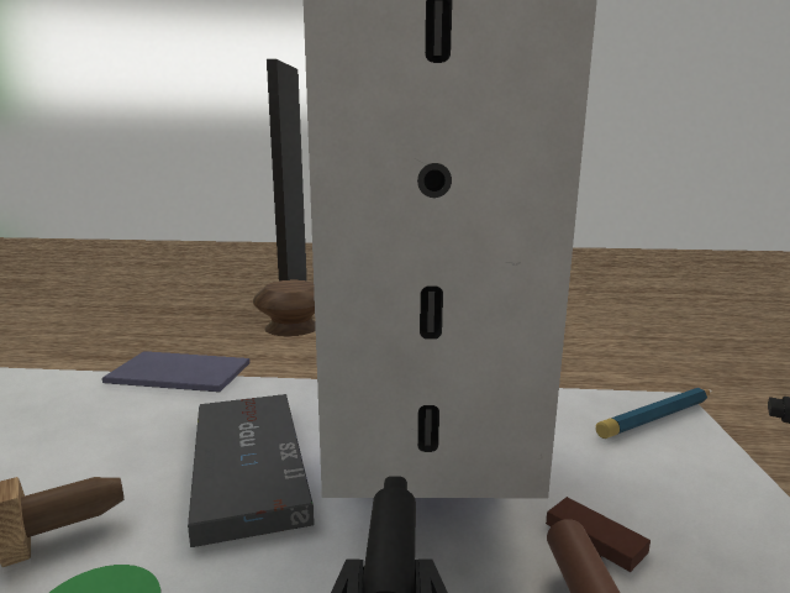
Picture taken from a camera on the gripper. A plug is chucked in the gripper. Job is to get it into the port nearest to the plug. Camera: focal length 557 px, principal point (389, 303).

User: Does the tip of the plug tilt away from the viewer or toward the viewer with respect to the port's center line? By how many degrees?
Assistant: toward, 1 degree

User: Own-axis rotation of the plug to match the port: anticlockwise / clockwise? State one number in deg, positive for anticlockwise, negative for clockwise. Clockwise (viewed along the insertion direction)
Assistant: 0

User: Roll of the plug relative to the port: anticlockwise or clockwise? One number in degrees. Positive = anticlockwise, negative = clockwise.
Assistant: 0

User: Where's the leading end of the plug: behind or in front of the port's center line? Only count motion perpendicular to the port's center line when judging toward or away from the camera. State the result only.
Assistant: behind

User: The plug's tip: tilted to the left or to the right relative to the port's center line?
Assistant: right

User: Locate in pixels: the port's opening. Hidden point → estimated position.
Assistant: (428, 428)

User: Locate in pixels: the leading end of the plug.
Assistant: (395, 500)

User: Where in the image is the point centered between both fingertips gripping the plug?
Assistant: (389, 583)

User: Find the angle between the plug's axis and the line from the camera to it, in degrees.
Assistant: 38 degrees

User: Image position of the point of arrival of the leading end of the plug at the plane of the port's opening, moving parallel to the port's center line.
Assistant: (394, 447)

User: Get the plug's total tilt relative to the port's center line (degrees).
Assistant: 4 degrees

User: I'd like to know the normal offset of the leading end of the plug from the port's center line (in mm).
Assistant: 13 mm
